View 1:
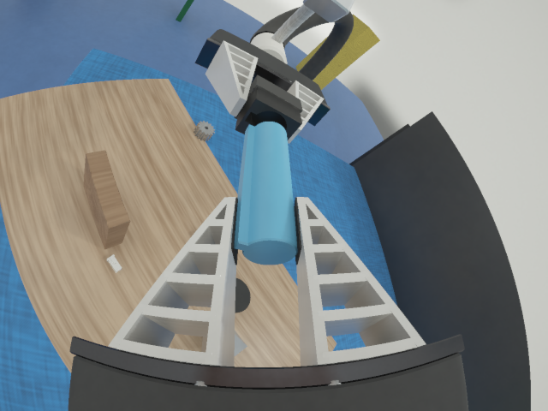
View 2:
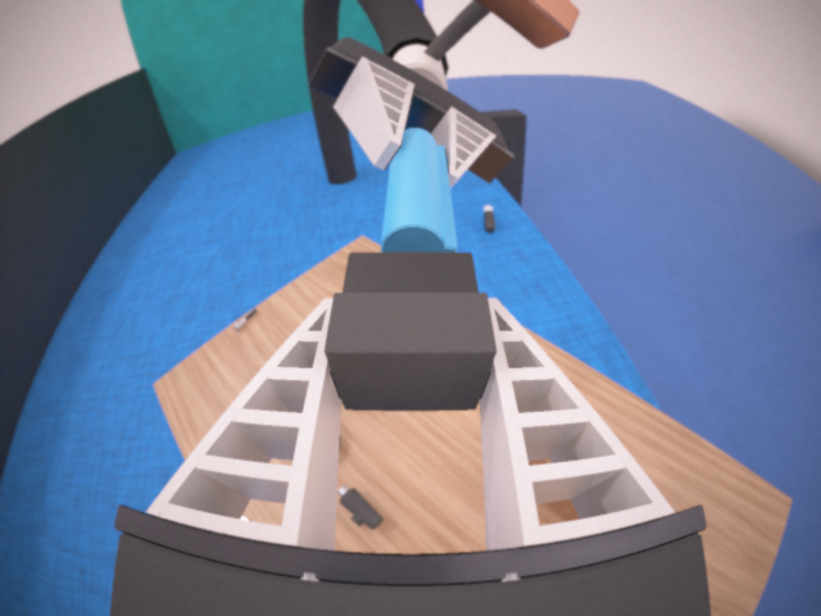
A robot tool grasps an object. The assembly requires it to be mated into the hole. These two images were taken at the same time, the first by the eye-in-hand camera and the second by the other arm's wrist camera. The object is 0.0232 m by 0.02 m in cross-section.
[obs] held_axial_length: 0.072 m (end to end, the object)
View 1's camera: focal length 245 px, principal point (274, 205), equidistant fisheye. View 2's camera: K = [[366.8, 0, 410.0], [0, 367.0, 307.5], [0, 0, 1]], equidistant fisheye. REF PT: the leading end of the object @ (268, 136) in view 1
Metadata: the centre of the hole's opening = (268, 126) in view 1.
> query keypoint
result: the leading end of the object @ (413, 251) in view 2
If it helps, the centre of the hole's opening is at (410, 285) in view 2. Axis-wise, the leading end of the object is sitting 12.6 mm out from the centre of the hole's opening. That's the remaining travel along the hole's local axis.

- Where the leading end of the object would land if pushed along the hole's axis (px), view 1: (268, 124)
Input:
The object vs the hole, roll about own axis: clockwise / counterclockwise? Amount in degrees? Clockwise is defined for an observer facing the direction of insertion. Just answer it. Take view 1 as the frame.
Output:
Counterclockwise, 6°
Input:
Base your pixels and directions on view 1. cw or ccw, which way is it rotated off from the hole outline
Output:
ccw
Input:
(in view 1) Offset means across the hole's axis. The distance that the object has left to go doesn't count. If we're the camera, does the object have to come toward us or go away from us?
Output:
away from us
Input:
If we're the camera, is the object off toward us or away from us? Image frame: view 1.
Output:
toward us
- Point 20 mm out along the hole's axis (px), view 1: (268, 146)
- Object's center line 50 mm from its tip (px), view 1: (269, 205)
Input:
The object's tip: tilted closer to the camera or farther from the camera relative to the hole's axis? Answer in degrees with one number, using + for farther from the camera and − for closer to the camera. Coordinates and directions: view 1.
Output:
+1
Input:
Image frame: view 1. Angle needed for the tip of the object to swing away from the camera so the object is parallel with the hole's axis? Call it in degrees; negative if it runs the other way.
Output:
-1
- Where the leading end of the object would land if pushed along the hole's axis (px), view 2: (413, 280)
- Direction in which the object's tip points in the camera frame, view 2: [-0.01, 0.77, -0.63]
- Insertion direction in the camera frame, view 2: [0.00, 0.77, -0.64]
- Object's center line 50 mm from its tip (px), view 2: (414, 170)
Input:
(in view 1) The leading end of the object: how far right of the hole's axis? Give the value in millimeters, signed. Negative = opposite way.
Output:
0
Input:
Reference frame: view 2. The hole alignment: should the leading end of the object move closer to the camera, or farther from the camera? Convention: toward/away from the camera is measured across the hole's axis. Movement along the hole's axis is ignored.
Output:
Farther
